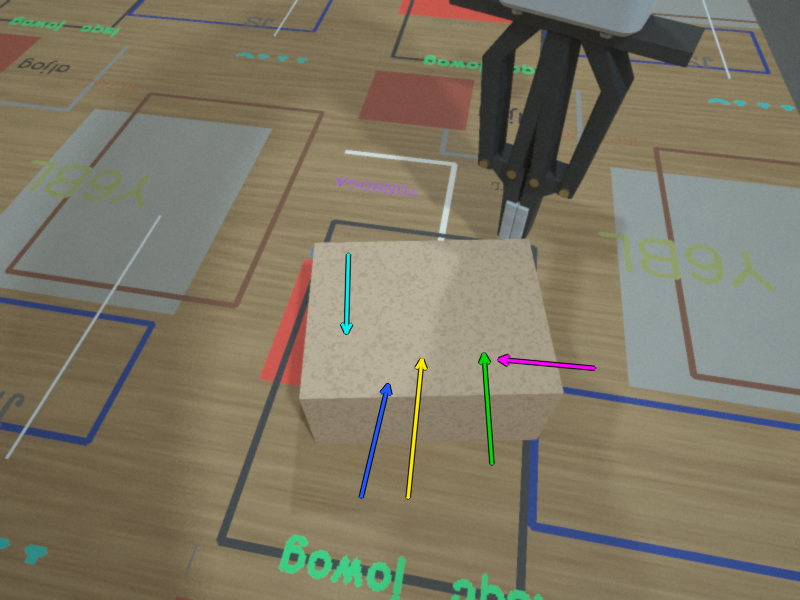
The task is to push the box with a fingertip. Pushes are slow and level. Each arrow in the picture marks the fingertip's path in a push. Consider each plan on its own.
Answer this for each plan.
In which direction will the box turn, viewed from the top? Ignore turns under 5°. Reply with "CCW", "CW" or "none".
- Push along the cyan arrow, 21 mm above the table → CCW
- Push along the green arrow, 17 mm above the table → CCW
